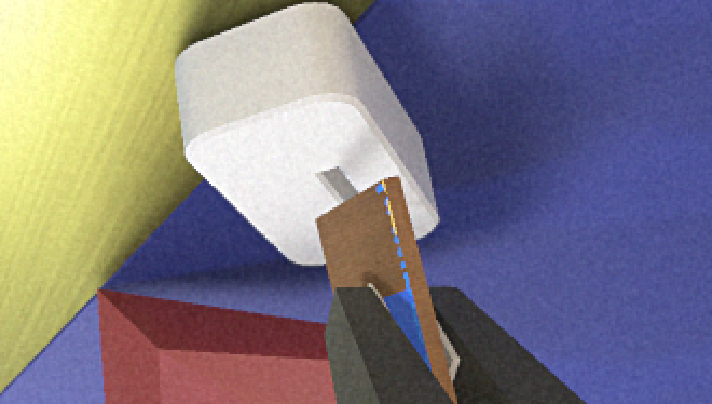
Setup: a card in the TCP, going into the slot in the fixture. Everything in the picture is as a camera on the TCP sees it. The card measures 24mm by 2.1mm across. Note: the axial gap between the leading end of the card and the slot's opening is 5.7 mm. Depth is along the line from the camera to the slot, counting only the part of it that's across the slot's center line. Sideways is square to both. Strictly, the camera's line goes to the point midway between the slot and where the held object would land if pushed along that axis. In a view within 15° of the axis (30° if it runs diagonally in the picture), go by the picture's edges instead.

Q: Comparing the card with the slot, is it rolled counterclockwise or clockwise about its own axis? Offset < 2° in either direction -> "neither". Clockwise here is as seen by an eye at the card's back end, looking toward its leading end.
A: Clockwise
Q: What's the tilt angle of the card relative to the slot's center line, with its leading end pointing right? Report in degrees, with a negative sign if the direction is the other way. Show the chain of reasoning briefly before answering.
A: Leading end at (353, 198)
10 mm back along its center line: (372, 271)
If it were straight, that would be at (366, 266)
The difference has a component of 4.4 px right
At about 8.11 px/mm, that's 4.4 / 8.11 = 0.5 mm
Its back end leans asin(0.5 / 10) = 3° that way, so its leading end points left
Answer: -3
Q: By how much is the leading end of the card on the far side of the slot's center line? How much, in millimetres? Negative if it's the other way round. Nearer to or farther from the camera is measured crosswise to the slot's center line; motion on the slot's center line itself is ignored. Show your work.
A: Leading end at (353, 198), slot at (355, 204)
Gap along the axis ≈ 5.7 mm
Pushed straight in, it lands at (347, 161)
Its miss has a component of 44.3 px toward the camera
Scale that way ≈ 3.21 px/mm
Offset = 44.3 / 3.21 = 13.8 mm
Answer: -13.8
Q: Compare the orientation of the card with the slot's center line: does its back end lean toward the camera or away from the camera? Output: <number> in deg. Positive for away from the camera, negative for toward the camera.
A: +18
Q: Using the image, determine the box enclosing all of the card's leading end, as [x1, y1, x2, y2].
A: [314, 175, 399, 218]
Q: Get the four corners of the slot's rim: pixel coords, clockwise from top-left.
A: (319, 174), (337, 168), (387, 232), (371, 236)
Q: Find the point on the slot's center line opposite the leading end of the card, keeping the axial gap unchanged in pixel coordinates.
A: (361, 240)
